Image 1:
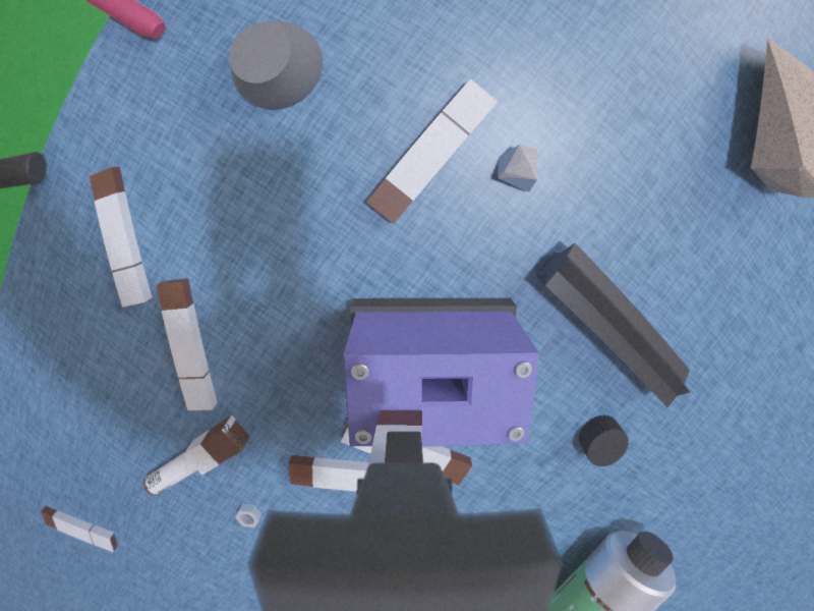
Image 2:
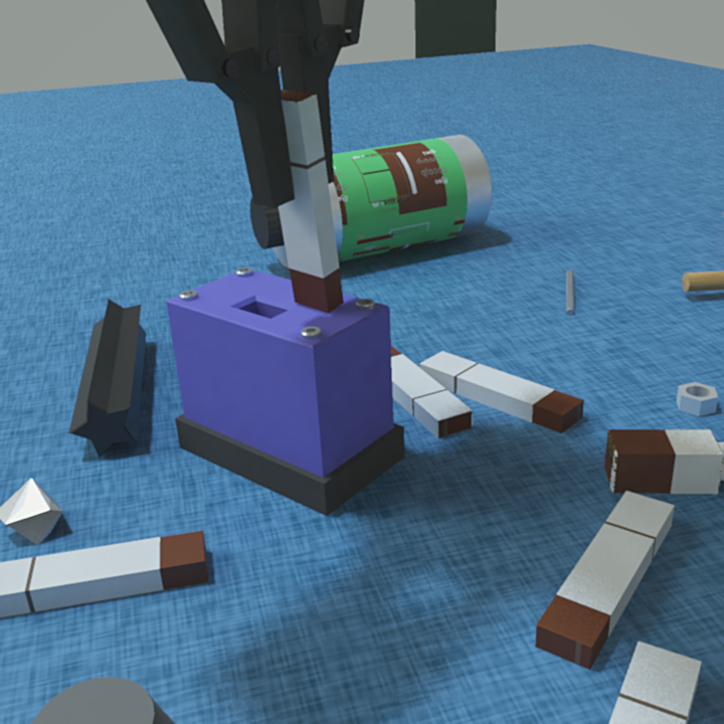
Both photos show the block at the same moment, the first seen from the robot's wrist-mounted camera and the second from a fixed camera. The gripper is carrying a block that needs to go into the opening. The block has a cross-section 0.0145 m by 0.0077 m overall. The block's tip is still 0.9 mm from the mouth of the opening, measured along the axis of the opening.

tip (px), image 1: [401, 420]
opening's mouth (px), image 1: [445, 392]
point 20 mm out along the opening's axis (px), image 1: [450, 423]
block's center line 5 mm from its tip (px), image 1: [400, 426]
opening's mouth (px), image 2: [262, 306]
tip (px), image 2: [319, 302]
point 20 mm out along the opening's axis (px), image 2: [256, 247]
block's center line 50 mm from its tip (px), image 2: [296, 153]
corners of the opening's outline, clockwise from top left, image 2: [235, 305], [255, 296], [290, 306], [270, 316]
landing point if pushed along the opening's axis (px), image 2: [319, 305]
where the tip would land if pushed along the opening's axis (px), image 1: [401, 418]
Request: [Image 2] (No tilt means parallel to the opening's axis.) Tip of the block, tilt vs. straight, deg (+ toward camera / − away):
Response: -7°
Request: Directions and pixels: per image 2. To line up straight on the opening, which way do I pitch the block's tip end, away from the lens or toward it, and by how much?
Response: Toward the lens, 7°
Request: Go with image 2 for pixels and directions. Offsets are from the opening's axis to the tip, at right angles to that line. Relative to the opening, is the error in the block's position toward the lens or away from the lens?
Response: Toward the lens
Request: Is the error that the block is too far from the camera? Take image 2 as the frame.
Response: No
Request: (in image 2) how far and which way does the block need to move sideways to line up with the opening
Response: 18.2 mm left
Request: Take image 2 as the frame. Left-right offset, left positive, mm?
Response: -18.2 mm
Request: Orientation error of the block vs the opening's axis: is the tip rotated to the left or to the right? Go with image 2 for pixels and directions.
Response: right
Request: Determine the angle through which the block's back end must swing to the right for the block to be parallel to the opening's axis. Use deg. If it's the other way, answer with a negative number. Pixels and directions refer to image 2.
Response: 4
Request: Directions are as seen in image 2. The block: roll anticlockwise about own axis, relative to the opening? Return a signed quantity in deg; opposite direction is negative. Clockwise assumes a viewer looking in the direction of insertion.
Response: 0
